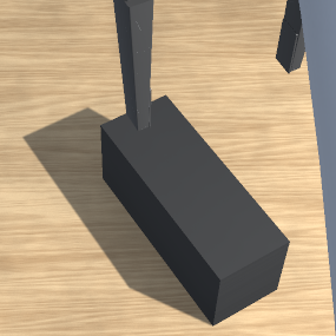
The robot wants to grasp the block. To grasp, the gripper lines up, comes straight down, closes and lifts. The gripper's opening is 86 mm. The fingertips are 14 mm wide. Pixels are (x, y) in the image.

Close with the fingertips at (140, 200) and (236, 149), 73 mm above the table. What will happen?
The fingers miss it, and close on air.
